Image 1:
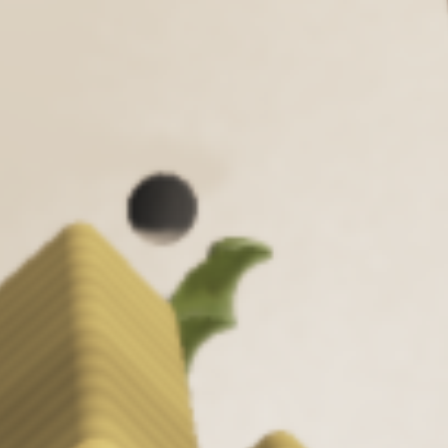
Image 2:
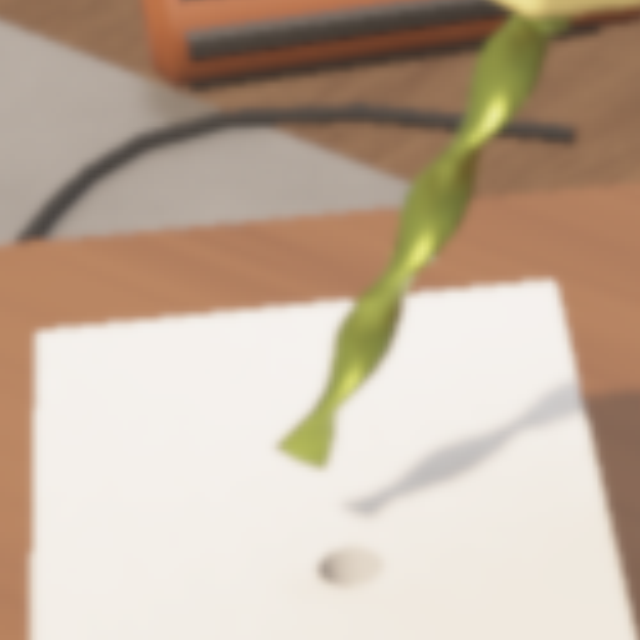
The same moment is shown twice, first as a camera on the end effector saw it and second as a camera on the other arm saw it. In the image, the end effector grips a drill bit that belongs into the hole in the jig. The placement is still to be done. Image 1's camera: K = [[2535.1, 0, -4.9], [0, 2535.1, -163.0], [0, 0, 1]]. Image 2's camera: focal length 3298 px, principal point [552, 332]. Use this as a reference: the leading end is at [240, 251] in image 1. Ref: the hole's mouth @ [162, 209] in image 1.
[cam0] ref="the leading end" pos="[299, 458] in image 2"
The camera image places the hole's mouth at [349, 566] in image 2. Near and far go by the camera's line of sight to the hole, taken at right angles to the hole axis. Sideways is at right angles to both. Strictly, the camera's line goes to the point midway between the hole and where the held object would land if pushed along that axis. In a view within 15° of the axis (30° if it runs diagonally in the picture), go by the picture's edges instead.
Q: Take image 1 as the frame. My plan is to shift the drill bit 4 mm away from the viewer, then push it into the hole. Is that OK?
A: Not yet. That move goes the wrong way. Tilt the drill bit's back end 27.0° toward the top of the picture and 18.6° away from the viewer, pivoting on its leading end. Move the drill bit 4 mm toward the viewer. Then guide it straight in.
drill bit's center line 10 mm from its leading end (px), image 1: [201, 314]
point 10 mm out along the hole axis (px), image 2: [339, 453]
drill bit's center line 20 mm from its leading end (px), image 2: [426, 221]
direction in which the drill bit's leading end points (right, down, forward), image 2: [-0.46, 0.83, 0.31]
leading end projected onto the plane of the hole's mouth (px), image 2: [309, 552]
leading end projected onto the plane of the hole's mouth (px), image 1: [207, 231]
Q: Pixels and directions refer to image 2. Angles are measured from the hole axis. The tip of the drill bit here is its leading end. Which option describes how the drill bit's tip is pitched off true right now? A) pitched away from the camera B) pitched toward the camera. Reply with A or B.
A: B
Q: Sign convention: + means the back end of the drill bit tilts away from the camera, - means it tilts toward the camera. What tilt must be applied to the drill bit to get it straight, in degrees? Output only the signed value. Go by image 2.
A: -9.5
